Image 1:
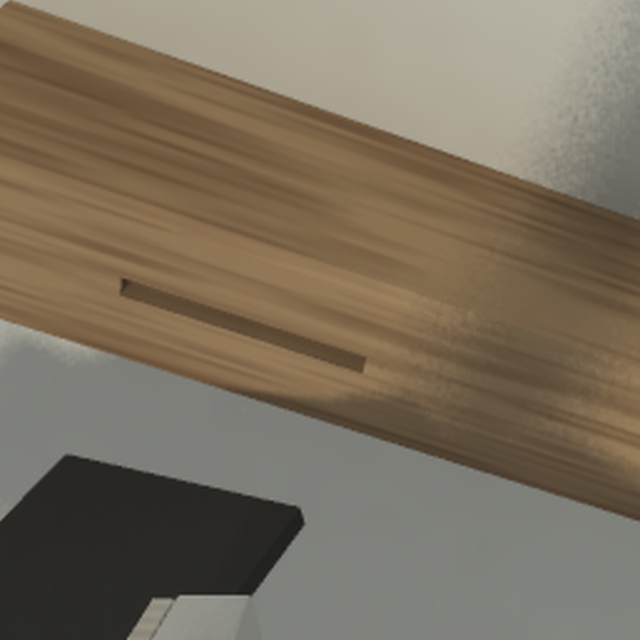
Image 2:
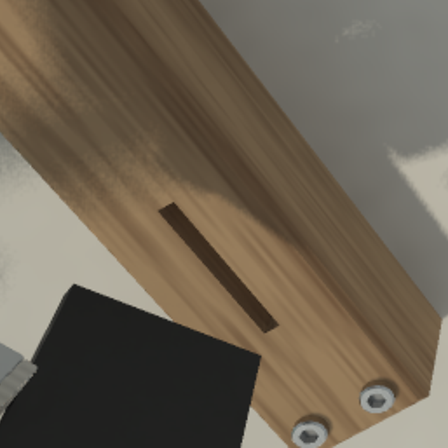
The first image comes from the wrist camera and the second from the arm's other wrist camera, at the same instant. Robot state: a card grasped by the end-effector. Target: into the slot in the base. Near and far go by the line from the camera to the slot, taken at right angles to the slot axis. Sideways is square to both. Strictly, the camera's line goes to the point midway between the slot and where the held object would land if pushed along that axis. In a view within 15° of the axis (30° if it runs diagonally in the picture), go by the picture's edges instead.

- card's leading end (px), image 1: (185, 486)
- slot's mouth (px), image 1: (244, 326)
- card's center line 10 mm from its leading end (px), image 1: (104, 580)
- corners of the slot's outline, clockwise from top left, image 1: (121, 277), (366, 357), (362, 373), (119, 295)
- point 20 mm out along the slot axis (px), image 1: (135, 494)
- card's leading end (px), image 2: (168, 325)
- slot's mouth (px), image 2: (220, 270)
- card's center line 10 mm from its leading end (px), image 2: (146, 387)
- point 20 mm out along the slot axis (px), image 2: (167, 360)
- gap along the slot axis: 17.3 mm
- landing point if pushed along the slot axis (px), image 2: (214, 250)
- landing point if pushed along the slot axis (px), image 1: (272, 343)
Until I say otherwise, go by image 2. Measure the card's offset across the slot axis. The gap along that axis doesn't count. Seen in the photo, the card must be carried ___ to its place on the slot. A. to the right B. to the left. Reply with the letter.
A
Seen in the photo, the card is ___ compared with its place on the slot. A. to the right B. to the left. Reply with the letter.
B
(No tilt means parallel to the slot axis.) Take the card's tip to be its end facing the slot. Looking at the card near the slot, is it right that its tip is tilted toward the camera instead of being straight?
Yes
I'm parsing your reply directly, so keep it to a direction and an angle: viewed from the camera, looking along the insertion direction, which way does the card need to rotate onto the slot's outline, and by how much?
clockwise 22°
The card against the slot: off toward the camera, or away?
toward the camera
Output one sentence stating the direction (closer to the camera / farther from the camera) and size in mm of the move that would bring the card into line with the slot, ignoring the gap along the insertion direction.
Move it 2.5 mm farther from the camera.
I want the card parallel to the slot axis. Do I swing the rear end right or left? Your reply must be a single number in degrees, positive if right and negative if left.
-9
